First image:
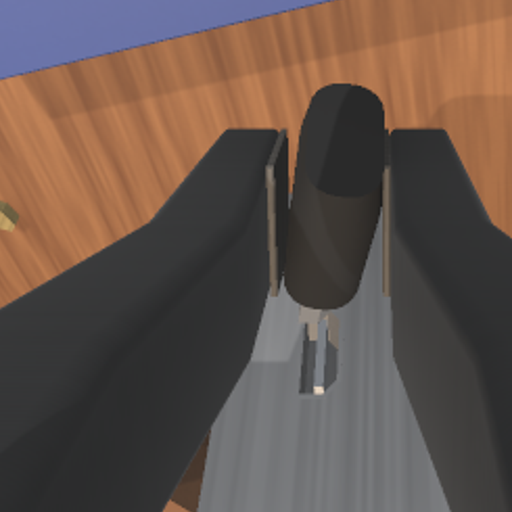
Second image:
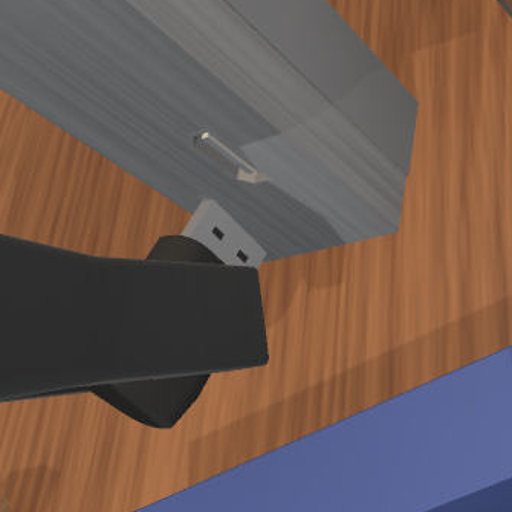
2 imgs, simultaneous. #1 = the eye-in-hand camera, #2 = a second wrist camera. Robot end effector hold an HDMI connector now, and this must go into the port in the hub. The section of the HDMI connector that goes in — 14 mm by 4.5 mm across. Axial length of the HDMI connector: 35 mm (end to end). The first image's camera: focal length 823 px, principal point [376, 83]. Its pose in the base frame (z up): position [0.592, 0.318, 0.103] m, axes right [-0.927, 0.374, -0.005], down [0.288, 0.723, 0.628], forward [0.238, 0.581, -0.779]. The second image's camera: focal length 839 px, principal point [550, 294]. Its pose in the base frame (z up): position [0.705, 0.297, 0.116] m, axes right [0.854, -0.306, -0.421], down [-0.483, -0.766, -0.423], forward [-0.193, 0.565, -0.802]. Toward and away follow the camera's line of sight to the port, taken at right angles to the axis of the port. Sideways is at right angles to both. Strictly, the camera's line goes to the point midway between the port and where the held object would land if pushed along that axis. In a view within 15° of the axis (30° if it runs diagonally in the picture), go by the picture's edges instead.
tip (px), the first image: [317, 278]
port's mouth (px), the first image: [320, 348]
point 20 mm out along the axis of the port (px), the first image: [314, 262]
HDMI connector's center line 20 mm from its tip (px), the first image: [331, 206]
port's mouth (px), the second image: [227, 160]
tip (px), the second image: [232, 226]
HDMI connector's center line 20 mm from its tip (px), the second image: [175, 321]
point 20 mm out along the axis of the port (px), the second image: [202, 259]
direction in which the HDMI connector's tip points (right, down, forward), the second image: [0.25, -0.80, 0.54]
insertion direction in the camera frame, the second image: [0.04, -0.89, 0.45]
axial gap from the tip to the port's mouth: 11.3 mm
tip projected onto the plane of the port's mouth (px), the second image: [245, 172]
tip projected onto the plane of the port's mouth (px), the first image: [320, 324]
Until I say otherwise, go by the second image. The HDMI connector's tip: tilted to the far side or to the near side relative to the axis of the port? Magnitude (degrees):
1° to the far side
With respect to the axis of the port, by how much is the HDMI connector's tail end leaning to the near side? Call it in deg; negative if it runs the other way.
1
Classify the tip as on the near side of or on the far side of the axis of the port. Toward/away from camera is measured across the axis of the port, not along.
far side
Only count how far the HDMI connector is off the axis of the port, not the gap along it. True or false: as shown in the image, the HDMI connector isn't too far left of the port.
True
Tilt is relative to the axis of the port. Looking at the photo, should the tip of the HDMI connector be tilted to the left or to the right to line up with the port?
To the left.
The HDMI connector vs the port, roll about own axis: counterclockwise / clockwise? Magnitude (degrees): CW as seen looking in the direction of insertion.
0°
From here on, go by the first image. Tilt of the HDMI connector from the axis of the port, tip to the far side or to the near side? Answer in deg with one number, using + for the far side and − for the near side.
12
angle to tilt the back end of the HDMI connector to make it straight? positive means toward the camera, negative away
-12°
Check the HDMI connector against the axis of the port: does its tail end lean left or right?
right
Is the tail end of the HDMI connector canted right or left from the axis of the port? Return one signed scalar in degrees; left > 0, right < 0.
-7
